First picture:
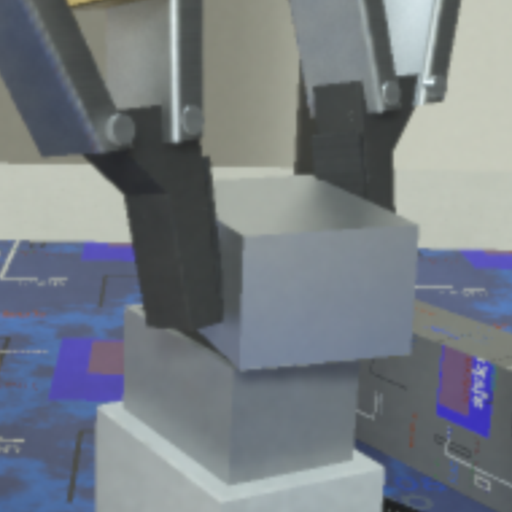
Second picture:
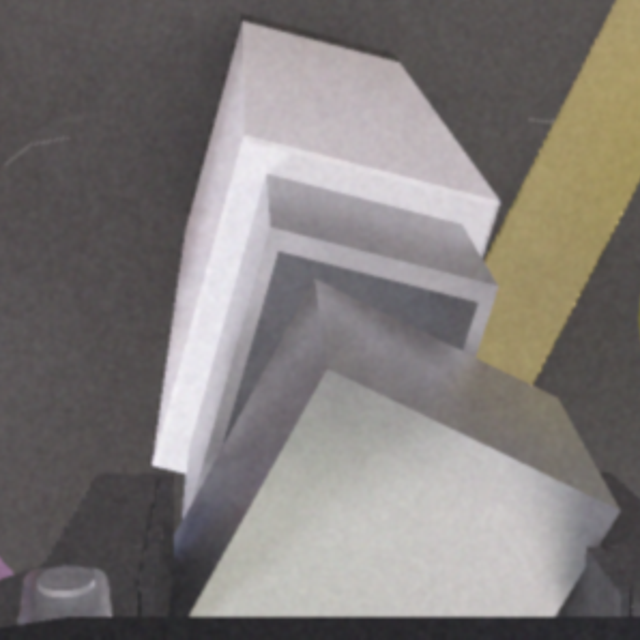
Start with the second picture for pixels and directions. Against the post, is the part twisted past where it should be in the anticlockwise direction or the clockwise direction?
clockwise
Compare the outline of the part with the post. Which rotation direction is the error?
Clockwise
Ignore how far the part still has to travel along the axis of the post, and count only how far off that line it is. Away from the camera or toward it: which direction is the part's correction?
Toward the camera.
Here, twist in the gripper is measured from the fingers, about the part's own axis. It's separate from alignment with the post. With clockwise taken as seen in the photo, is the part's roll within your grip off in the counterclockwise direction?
No
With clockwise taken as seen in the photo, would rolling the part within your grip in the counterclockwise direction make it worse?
No
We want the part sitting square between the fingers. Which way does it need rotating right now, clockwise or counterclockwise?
It needs rotating counterclockwise, by 27°.
